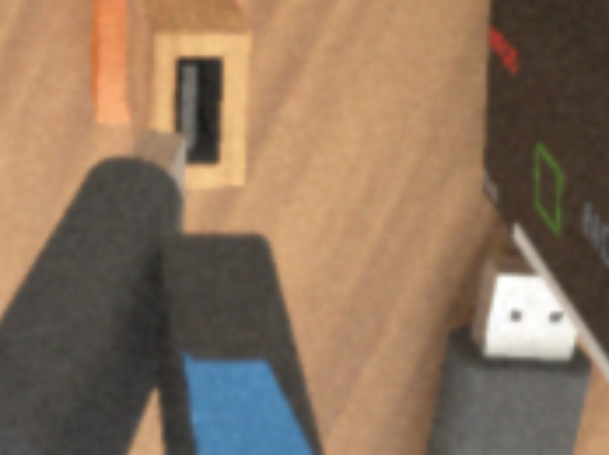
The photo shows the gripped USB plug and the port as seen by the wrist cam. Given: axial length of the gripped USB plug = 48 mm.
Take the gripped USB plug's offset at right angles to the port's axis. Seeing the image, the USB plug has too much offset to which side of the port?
The left
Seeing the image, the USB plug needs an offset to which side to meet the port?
The right
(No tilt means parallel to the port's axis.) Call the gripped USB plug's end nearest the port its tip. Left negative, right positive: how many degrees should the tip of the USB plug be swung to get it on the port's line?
-20°
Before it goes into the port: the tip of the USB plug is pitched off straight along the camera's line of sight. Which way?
Away from the lens
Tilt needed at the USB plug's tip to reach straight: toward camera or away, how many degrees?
Toward, 9°
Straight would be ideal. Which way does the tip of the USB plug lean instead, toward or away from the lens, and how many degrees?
Away from the lens, 9°
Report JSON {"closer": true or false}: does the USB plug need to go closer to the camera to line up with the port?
{"closer": true}
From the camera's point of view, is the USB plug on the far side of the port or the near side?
The far side
